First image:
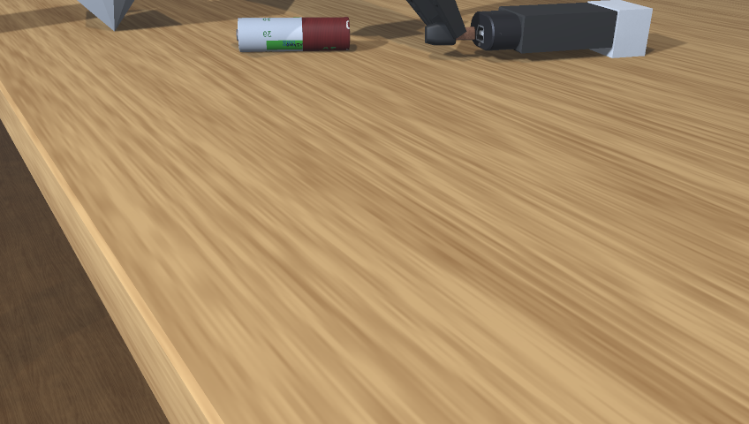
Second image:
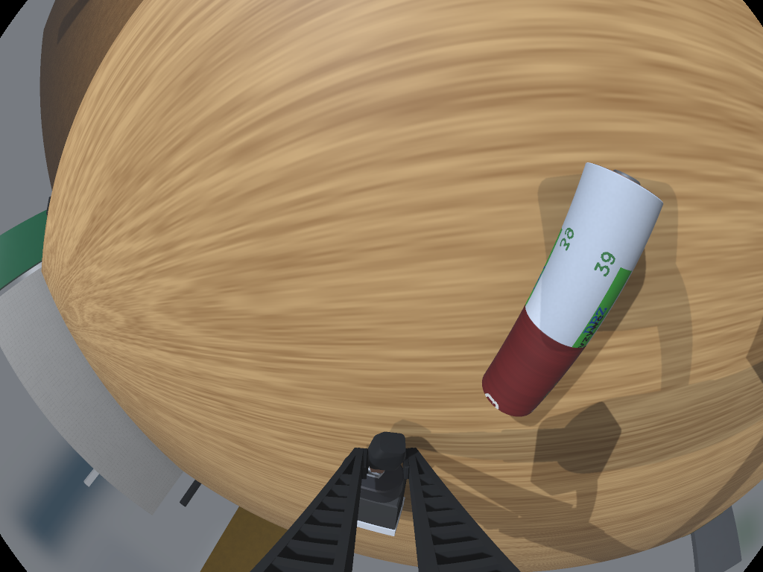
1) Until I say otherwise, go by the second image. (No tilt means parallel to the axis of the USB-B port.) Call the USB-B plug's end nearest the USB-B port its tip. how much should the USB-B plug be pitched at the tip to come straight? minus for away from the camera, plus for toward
+4°

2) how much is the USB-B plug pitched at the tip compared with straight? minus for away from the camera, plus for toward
-4°

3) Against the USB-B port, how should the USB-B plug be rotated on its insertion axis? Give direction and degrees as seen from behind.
Clockwise 16°

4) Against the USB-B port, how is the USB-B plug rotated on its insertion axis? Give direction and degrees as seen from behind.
Anticlockwise 16°

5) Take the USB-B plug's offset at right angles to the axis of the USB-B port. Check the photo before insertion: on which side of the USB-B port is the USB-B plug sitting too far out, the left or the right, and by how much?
The right, 1.2 mm

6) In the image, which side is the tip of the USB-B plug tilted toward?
Left
